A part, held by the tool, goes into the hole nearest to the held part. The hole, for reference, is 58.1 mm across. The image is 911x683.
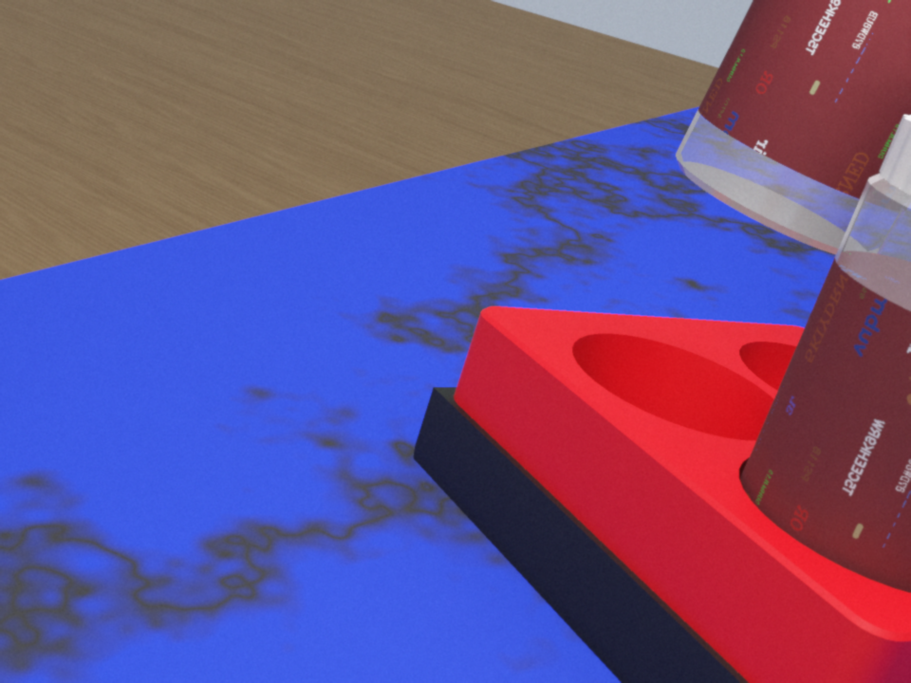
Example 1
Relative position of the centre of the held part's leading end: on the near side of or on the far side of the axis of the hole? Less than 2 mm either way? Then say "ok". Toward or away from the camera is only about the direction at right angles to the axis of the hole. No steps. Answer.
far side
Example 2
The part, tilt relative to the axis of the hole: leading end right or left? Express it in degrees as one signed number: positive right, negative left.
-6.7
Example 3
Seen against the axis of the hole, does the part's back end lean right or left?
right
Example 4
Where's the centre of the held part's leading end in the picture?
(773, 208)
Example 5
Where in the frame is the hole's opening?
(680, 383)
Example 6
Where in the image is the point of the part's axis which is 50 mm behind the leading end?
(876, 20)
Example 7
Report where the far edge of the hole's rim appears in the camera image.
(693, 352)
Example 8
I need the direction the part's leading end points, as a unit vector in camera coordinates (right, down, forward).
[-0.39, 0.85, 0.37]
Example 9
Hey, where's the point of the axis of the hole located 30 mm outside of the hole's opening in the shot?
(722, 276)
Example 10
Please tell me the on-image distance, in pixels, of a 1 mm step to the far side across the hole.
1.2
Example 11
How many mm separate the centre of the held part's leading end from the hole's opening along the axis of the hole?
47.8 mm
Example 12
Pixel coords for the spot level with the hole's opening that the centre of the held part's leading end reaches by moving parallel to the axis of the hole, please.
(705, 377)
